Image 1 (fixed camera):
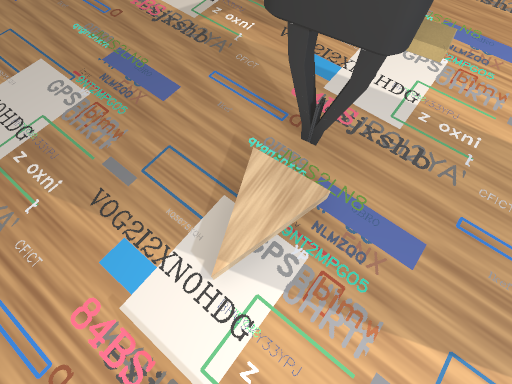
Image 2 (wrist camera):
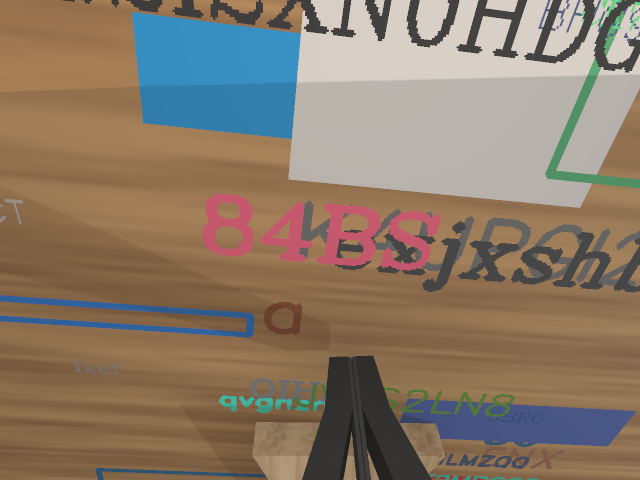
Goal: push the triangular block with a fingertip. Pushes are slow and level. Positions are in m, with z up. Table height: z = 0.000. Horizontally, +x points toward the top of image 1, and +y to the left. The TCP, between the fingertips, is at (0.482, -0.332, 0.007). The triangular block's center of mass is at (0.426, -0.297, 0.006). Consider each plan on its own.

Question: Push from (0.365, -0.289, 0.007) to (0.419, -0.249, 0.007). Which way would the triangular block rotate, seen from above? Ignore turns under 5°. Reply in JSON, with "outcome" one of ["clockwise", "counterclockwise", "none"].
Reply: {"outcome": "clockwise"}

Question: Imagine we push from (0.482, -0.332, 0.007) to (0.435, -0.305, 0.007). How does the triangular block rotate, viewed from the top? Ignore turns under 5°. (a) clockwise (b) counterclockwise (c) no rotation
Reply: c

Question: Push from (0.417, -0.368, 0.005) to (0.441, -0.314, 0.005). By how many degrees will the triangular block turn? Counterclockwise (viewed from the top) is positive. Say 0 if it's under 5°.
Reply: 32

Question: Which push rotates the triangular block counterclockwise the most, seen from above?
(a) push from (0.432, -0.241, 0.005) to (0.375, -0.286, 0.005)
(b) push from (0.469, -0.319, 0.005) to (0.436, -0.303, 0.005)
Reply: (a)

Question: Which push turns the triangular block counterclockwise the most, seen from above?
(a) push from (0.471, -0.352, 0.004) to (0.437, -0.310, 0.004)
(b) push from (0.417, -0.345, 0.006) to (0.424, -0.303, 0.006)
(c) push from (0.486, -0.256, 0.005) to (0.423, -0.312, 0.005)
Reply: (b)
